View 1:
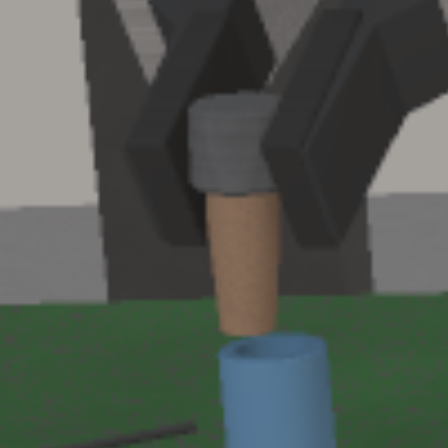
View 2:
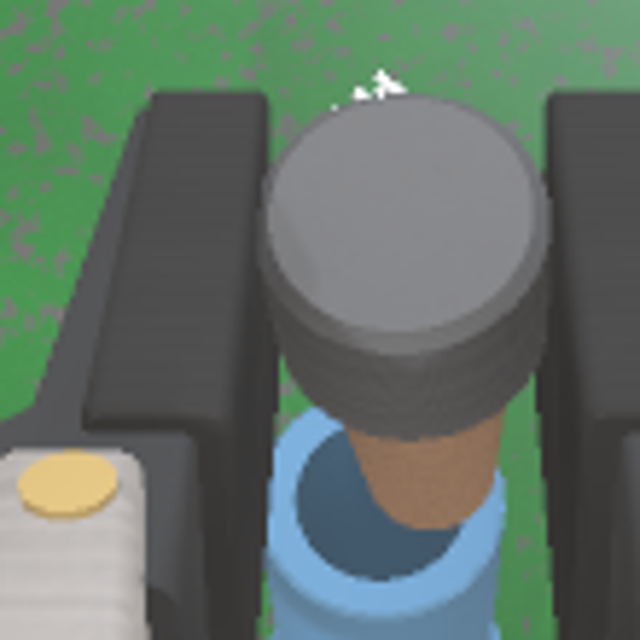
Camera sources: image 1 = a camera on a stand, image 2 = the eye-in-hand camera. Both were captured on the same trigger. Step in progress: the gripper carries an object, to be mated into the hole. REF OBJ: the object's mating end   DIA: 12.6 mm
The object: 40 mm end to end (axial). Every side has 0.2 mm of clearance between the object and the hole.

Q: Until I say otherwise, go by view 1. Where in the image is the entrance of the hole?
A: (272, 347)
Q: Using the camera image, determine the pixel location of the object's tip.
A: (248, 328)
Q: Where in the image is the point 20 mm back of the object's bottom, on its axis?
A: (243, 215)
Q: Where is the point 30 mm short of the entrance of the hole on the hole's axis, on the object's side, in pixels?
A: (256, 177)
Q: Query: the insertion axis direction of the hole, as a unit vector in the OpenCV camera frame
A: [0.09, 0.97, 0.22]
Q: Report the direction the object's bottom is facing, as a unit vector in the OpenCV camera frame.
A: [0.04, 0.97, 0.24]
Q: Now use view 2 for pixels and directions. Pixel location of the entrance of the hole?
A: (380, 498)
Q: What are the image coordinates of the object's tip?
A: (431, 469)
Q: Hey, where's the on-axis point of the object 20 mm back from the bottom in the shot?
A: (417, 354)
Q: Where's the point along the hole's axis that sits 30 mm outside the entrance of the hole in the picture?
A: (376, 322)
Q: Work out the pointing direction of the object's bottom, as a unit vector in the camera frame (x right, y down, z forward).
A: [0.05, 0.50, 0.87]
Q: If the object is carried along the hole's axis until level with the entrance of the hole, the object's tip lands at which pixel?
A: (430, 487)
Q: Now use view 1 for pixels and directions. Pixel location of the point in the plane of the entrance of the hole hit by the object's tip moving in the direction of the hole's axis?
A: (250, 348)
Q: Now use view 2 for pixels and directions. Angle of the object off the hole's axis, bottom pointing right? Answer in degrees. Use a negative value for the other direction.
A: +3
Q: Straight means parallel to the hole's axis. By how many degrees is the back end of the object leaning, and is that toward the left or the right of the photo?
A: 3°, toward the left.
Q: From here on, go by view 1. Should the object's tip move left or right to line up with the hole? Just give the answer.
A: right
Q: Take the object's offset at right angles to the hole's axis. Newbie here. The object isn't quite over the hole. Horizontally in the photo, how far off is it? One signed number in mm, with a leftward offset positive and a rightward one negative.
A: +3.8 mm
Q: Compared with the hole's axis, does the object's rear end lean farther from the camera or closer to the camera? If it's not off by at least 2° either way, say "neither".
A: neither
